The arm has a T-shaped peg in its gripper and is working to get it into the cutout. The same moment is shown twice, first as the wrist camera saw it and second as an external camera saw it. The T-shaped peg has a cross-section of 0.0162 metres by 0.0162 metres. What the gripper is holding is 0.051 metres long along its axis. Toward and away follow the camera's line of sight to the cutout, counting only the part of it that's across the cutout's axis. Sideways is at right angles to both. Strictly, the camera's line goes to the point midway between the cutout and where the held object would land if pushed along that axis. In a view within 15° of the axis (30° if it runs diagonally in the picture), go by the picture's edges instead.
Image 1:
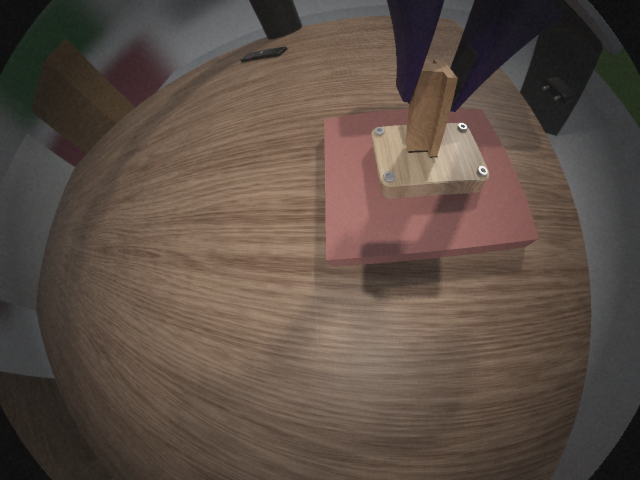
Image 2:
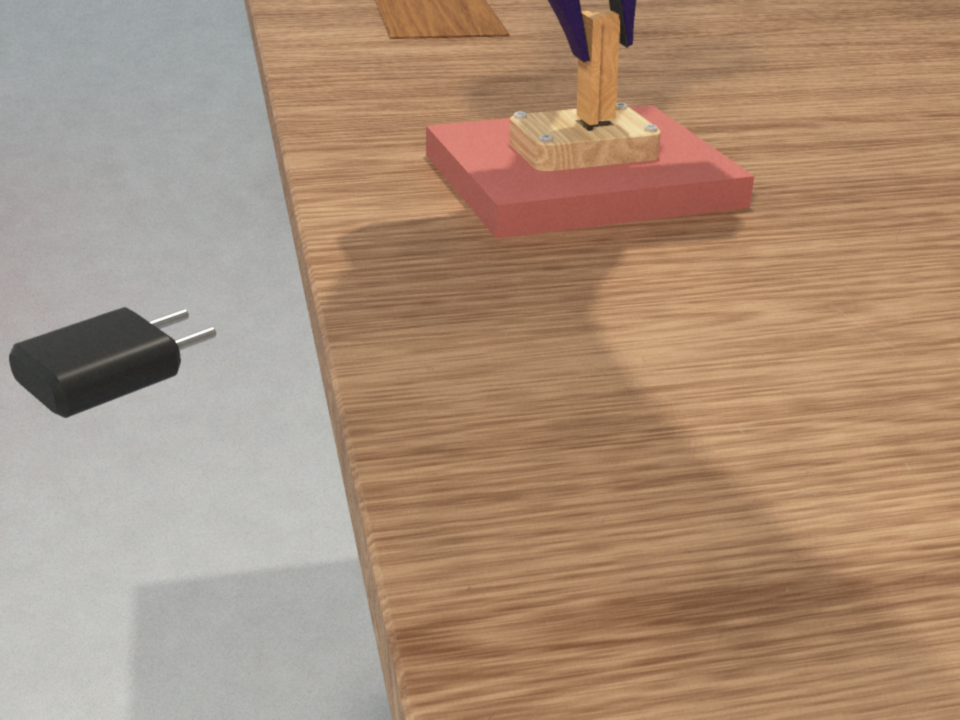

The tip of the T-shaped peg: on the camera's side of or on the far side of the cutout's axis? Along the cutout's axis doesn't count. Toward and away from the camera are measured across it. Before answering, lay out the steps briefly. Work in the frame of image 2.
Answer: Image 2: tip at x=597, y=118, cutout at x=596, y=124
Image 1: tip at x=420, y=145, cutout at x=420, y=147
Let g be the gap along the axis, d the offset away from image 2's camera, and s the offset to the right in image 2
s ≈ 0.5 mm
In image 2 it looks 2.9 mm out along the axis: 0.95 g + 0.32 d = 2.9
In image 1 it looks 0.8 mm out along the axis: 0.69 g - 0.73 d + 0.05 s = 0.8
Solving: g = 2.6 mm, d = 1.4 mm
Final answer: Far side
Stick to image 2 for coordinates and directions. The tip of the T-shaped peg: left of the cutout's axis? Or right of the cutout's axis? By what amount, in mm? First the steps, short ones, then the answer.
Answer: Tip at x=597, y=118, cutout at x=596, y=124
Gap along the axis ≈ 2.6 mm
Pushed straight in, it lands at x=597, y=123
Its miss has a component of 1.0 px right
Scale that way ≈ 2.01 px/mm
Offset = 1.0 / 2.01 = 0.5 mm
Final answer: Right, 0.5 mm
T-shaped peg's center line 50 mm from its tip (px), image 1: x=431, y=69
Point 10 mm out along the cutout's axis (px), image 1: x=422, y=135
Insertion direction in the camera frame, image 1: [0.26, 0.32, 0.91]
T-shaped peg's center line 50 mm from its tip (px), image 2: x=601, y=16
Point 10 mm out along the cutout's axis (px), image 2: x=597, y=104
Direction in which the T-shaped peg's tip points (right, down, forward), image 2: [0.01, 0.87, 0.49]
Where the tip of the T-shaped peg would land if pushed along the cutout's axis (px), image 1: x=419, y=148
